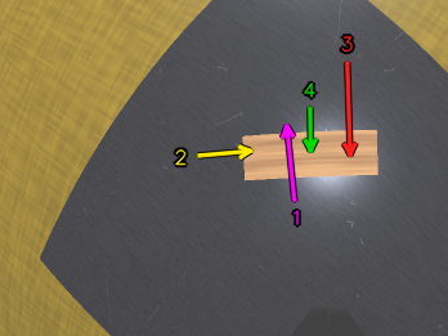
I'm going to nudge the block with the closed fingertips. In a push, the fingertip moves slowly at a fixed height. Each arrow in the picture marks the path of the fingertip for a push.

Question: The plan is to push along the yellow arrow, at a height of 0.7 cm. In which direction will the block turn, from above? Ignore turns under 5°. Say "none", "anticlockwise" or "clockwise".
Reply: none
